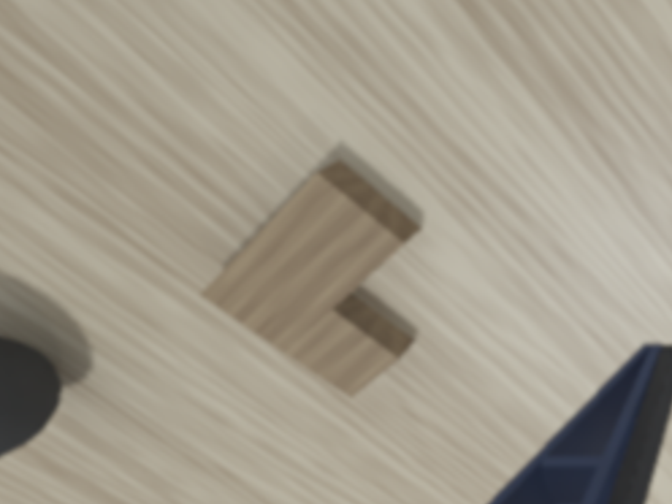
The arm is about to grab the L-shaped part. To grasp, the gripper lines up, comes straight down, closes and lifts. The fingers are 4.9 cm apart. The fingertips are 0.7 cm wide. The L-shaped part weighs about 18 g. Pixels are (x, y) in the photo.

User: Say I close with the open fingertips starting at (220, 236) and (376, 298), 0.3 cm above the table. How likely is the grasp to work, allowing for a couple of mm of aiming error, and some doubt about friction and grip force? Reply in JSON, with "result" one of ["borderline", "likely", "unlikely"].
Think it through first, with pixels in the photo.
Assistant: Way in: clear.
The fingers overlap it by 0.8 cm from their tips.
Width at the pads: 3.5 cm
Once gripped, the pads press on it about 20° from head-on.
Weight: about 18 g
Center of mass: (321, 286), 0.8 cm horizontally from the middle of where it's gripped
The pads can hold that.
Answer: {"result": "likely"}
